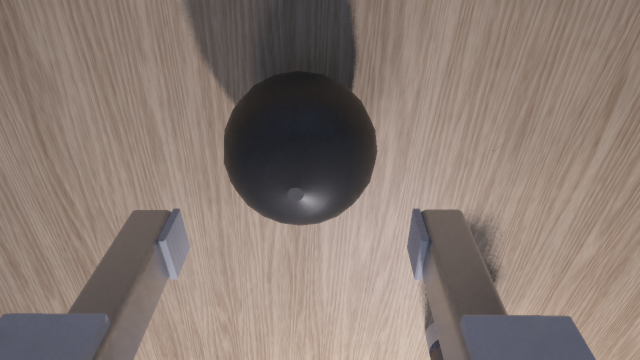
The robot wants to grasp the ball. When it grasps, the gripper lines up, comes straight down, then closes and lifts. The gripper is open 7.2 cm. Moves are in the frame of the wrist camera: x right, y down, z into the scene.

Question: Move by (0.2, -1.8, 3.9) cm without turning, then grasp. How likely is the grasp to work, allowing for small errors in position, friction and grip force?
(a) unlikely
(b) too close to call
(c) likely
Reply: b

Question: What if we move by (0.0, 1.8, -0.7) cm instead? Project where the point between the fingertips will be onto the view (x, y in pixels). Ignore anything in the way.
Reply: (295, 290)
